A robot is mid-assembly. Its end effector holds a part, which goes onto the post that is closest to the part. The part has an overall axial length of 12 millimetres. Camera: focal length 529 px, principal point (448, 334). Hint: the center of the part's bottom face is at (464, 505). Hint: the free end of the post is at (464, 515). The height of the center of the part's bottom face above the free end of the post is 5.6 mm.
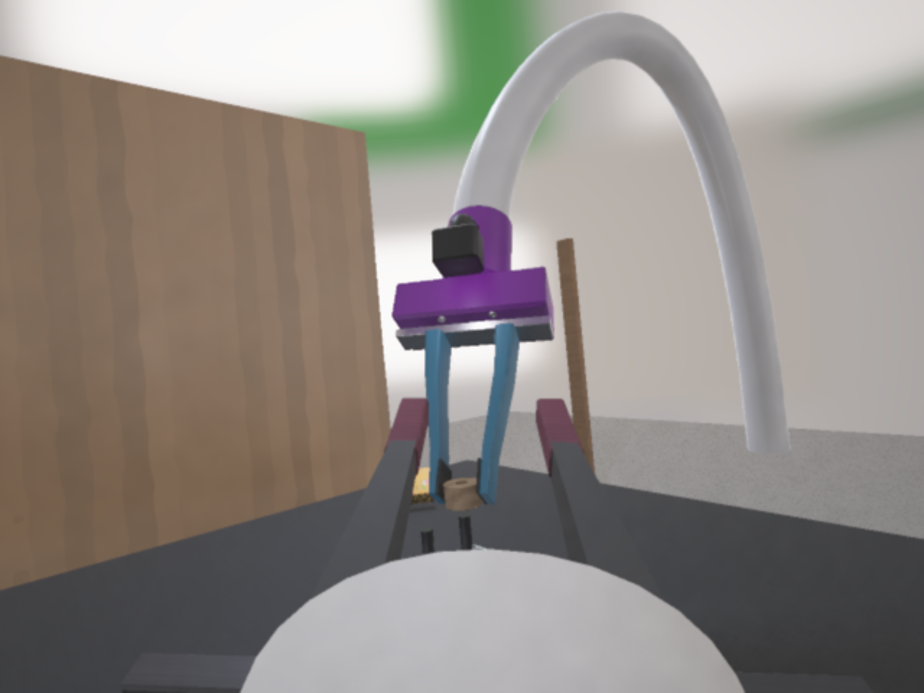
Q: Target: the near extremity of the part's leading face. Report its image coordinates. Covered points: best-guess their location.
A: (464, 510)

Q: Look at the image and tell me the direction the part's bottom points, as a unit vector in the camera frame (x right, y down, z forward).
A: [0.12, 0.99, -0.03]

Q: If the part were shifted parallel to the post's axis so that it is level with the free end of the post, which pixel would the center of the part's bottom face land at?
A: (465, 515)

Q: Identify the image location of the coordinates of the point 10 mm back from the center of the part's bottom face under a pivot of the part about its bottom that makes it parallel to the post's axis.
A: (462, 487)

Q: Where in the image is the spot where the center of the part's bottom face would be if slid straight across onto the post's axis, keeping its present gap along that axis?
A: (463, 505)

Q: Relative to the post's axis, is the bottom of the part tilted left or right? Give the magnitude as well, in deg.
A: 2° right

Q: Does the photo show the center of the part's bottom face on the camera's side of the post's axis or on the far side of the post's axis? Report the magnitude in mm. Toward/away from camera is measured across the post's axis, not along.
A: Can't tell exactly from this view: somewhere between 3.0 mm to the camera's side and 7.0 mm to the far side. I'd look again from closer, or from another side.
